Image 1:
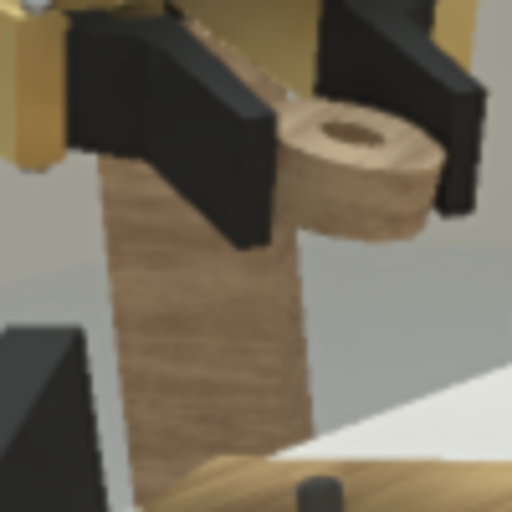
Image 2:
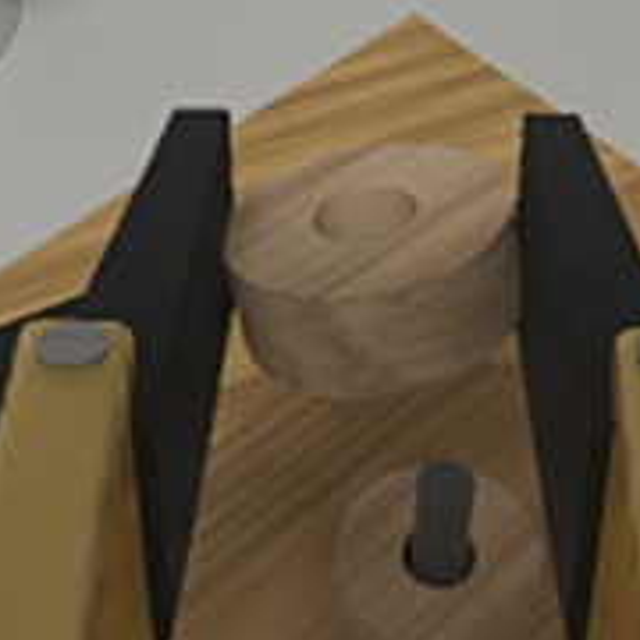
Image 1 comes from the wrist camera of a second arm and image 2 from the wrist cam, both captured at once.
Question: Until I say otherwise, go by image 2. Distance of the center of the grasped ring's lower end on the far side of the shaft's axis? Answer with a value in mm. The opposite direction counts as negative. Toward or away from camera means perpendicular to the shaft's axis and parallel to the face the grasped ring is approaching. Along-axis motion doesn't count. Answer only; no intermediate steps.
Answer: -4.0
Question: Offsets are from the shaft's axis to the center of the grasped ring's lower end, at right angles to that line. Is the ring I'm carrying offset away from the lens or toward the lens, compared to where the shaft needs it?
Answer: It's offset toward the lens.
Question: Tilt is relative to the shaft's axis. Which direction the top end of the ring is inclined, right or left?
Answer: It is inclined to the left.
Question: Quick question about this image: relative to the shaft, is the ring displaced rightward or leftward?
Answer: It's displaced leftward.
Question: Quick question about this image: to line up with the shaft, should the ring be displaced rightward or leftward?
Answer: It should be displaced rightward.
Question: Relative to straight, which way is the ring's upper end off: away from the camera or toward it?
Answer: Its upper end is off away from the camera.
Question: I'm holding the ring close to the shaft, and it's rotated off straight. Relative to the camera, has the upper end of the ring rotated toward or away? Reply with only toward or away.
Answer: away
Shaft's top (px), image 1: (318,481)
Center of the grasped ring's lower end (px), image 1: (335,204)
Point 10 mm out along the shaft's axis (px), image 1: (312,410)
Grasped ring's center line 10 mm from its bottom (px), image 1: (351,136)
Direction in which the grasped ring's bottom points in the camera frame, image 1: [-0.28, 0.86, 0.43]
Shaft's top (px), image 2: (446,481)
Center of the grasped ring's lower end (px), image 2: (383,311)
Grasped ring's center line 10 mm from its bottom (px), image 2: (365,217)
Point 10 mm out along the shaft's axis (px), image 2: (451,435)
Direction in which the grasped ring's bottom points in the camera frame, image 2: [0.16, 0.85, 0.50]
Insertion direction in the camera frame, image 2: [-0.01, 0.65, 0.76]
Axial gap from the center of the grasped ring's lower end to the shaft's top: 36.9 mm
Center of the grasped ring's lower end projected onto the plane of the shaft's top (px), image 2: (379,508)
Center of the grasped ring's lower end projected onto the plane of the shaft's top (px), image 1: (357,465)
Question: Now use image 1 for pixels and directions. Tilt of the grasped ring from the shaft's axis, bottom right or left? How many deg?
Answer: Left, 17 degrees
